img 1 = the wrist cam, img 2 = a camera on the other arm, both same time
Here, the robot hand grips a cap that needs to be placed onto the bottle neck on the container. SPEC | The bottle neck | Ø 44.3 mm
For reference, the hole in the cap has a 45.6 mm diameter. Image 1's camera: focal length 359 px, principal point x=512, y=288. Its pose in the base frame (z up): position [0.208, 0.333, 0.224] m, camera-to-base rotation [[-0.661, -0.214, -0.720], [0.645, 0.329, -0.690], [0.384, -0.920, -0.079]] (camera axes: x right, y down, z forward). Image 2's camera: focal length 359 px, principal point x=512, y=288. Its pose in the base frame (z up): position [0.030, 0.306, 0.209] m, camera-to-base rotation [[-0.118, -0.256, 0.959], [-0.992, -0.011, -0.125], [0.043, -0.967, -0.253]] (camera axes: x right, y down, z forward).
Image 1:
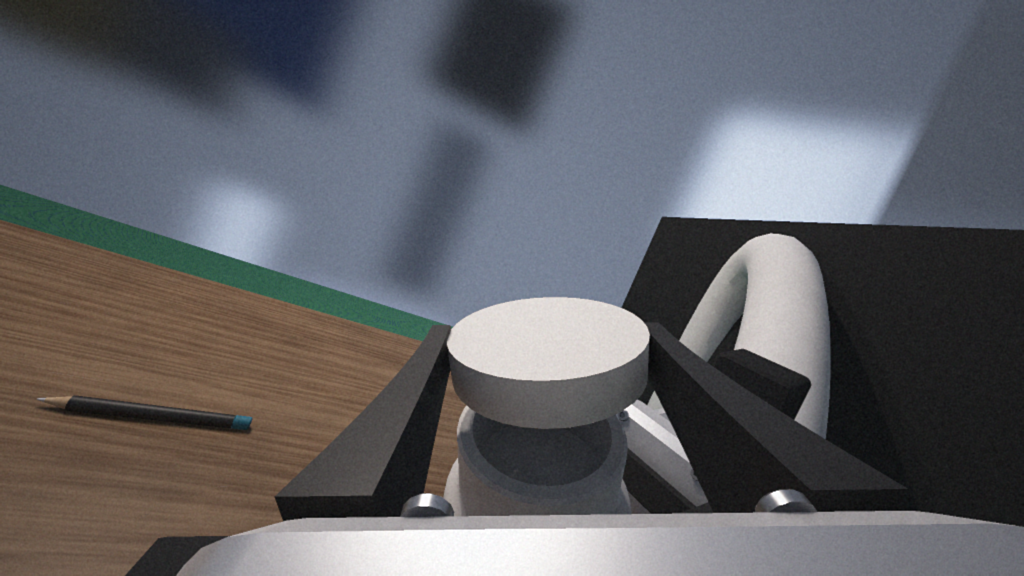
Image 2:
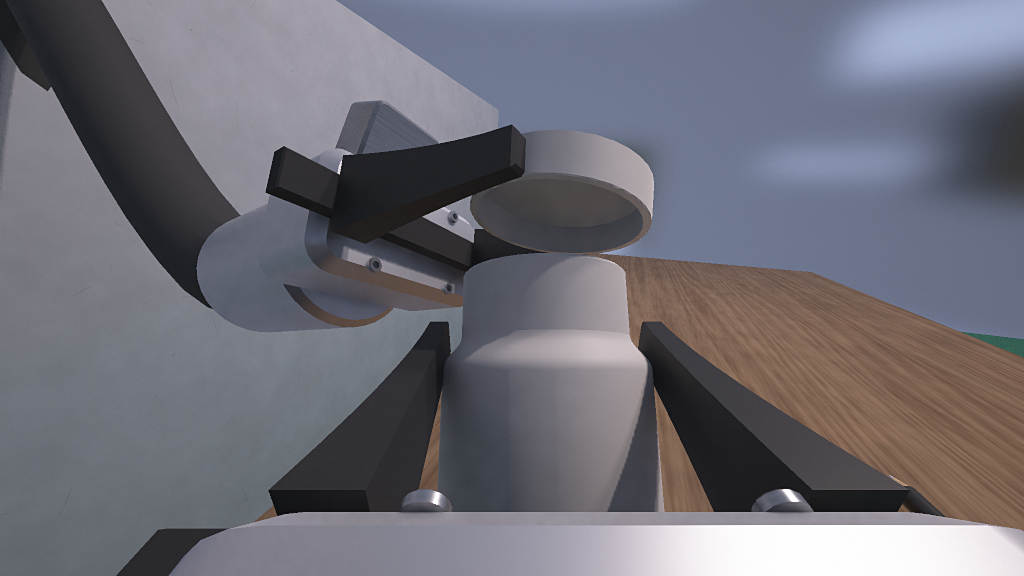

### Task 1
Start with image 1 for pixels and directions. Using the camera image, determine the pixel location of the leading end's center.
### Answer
x=547, y=367
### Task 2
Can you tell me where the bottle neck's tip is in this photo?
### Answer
x=541, y=424
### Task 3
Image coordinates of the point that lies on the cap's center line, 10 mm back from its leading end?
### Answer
x=545, y=332
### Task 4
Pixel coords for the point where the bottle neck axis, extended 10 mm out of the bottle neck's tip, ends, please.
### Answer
x=543, y=393
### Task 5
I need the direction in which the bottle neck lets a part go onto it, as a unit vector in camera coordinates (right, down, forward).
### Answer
[-0.03, 0.92, 0.39]
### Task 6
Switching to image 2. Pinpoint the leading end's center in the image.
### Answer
x=557, y=223
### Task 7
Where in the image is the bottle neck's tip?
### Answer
x=542, y=276
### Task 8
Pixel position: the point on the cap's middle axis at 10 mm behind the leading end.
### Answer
x=561, y=191
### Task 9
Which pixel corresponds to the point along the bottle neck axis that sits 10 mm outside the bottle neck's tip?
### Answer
x=542, y=242
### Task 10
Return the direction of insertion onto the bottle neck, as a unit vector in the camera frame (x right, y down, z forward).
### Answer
[0.00, 0.98, -0.22]
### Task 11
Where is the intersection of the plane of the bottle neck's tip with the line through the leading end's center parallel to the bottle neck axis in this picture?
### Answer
x=558, y=273
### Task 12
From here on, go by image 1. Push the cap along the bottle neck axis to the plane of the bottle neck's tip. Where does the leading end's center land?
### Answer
x=543, y=410
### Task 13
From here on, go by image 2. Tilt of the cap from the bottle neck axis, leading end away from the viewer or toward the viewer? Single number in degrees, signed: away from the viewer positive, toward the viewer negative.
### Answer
-2
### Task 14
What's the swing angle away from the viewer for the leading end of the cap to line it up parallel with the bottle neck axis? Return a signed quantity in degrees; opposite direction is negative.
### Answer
2
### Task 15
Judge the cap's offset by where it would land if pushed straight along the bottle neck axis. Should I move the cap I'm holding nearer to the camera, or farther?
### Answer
I should move it farther.
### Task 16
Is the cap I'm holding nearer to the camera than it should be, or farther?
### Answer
It's nearer than it should be.
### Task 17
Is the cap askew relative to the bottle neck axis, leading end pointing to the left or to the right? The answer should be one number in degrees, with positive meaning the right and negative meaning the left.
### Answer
-8
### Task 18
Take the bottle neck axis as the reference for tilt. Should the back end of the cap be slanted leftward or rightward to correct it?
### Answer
It should be slanted leftward.
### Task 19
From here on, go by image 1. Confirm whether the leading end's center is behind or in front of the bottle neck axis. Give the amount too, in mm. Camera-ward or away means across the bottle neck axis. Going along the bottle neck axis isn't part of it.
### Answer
behind, 5.5 mm
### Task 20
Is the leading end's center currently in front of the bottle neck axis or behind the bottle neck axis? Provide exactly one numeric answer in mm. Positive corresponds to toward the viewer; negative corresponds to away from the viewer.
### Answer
-5.5
